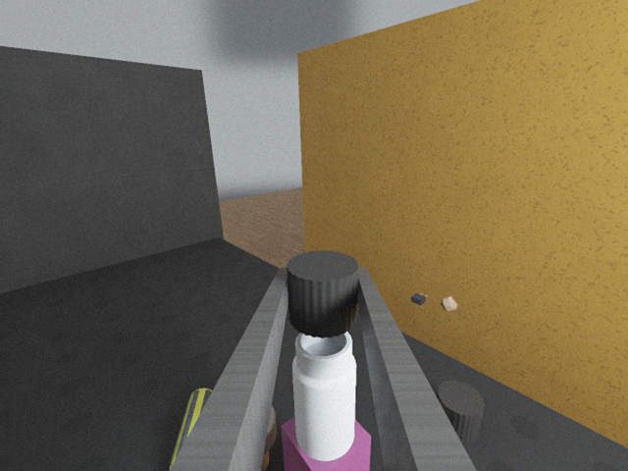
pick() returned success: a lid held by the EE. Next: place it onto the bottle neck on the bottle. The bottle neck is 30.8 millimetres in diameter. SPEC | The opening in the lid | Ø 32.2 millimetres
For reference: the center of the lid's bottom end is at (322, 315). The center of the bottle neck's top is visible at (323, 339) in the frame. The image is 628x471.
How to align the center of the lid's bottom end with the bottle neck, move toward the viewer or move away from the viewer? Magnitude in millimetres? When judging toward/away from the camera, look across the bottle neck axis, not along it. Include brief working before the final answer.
Bottom at (322, 315), bottle neck at (323, 339)
Gap along the axis ≈ 10.2 mm
Pushed straight on, it lands at (323, 331)
Its miss has a component of 8.6 px away from the viewer
Scale that way ≈ 1.16 px/mm
Offset = 8.6 / 1.16 = 7.4 mm
=> Toward, 7.4 mm

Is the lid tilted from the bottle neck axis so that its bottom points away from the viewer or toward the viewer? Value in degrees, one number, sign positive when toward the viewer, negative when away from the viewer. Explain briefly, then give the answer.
If it were straight, the lid would be seen about 56° from end-on
It's seen about 55° from end-on
Its top leans 56 - 55 = 1° toward the viewer, so its bottom points away from the viewer
=> -1

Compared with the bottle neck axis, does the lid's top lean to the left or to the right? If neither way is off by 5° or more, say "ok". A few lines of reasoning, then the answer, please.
Bottom at (322, 315)
30 mm back along its center line: (322, 267)
If it were straight, that would be at (322, 267)
The difference has a component of 0.8 px to the right
At about 1.9 px/mm, that's 0.8 / 1.9 = 0.4 mm
Its top leans asin(0.4 / 30) = 1° that way, so its bottom points to the left
=> ok

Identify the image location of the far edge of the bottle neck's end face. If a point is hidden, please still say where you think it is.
(323, 323)

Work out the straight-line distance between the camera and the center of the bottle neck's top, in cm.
17.4 cm

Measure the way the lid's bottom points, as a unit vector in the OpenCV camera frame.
[0.00, 0.94, 0.33]

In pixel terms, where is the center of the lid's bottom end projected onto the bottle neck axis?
(323, 324)
